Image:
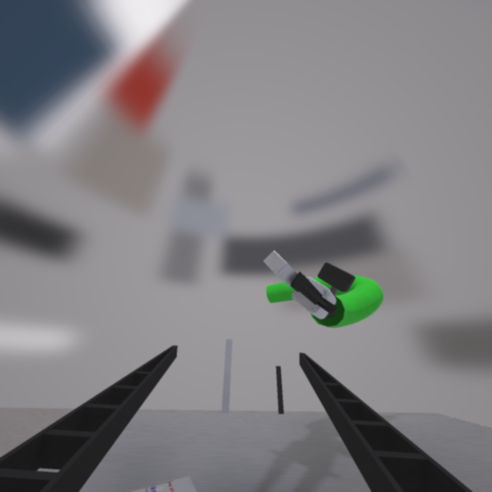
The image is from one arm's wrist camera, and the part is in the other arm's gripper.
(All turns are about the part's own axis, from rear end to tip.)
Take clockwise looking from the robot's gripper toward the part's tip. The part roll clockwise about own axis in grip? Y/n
no
